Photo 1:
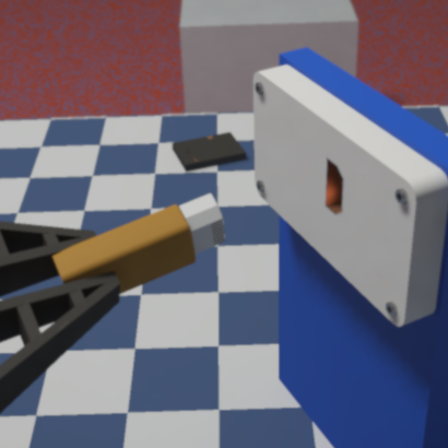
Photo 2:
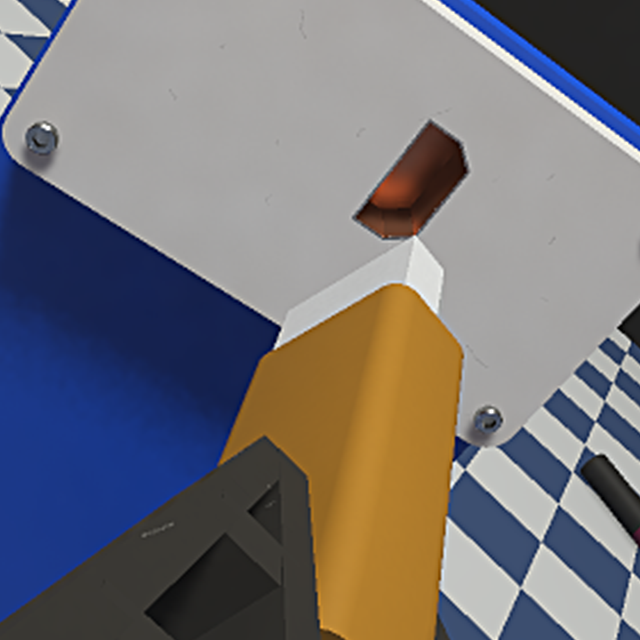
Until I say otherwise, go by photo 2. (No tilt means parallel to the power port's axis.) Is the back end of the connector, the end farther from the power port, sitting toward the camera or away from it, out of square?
Away from it
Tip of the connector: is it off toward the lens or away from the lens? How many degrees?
Toward the lens, 3.5°
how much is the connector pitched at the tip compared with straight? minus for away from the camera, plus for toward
+3.5°
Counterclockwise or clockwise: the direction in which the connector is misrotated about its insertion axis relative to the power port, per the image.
clockwise
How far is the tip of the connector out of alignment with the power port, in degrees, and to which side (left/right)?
10.1 degrees, right
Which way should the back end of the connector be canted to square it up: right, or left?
It should be canted right.
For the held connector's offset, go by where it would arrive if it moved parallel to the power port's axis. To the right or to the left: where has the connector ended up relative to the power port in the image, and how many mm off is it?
To the left, 6.9 mm
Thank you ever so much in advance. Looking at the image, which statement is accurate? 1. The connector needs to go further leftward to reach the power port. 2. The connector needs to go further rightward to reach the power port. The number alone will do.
2
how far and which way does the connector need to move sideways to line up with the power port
6.9 mm right
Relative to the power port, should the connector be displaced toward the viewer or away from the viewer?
Away from the viewer
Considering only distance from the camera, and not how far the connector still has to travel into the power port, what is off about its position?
It is too close to the camera
